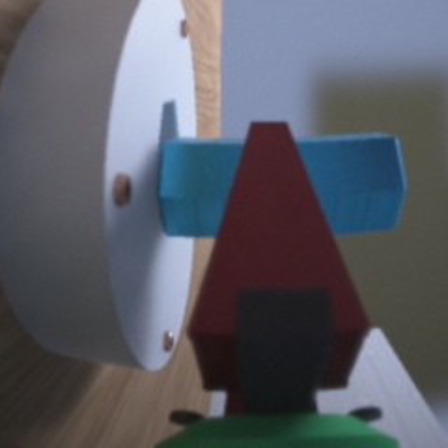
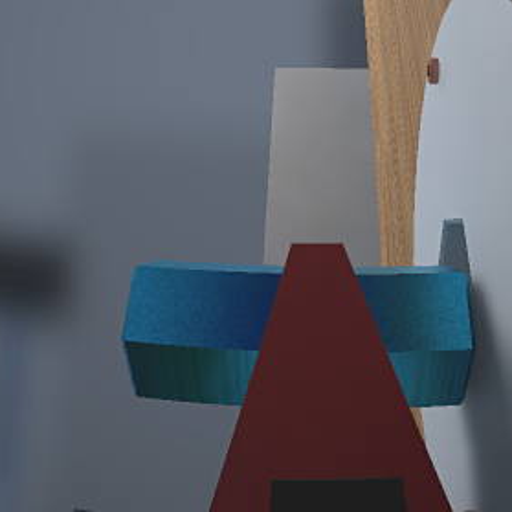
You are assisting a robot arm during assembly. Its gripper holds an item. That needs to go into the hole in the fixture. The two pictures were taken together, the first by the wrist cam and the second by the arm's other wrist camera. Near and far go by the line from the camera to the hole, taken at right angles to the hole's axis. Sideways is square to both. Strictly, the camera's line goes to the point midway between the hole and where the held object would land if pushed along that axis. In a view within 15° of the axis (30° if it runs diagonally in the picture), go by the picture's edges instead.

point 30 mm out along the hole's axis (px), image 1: (265, 152)
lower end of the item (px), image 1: (167, 184)

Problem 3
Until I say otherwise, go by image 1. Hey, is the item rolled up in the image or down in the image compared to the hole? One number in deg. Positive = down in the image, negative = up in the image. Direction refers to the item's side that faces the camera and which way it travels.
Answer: -1

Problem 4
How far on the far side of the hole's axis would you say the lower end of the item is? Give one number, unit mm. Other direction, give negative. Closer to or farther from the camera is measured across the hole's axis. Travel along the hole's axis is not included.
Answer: -11

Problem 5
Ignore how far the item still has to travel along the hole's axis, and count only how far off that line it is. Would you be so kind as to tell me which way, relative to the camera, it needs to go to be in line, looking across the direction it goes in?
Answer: Away from the camera
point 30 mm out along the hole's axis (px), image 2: (318, 293)
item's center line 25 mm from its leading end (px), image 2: (335, 335)
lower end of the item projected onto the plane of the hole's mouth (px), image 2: (467, 331)
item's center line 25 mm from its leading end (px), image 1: (255, 186)
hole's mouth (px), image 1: (169, 151)
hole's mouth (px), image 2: (452, 290)
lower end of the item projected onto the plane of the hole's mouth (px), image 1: (161, 184)

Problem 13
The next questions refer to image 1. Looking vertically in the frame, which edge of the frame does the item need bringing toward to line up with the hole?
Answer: The top edge

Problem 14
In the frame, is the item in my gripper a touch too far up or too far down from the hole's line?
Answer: down
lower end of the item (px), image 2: (458, 332)

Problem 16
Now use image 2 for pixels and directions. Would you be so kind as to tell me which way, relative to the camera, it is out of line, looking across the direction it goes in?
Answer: Toward the camera

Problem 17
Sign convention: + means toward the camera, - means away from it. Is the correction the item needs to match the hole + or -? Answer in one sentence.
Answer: The correction is -.
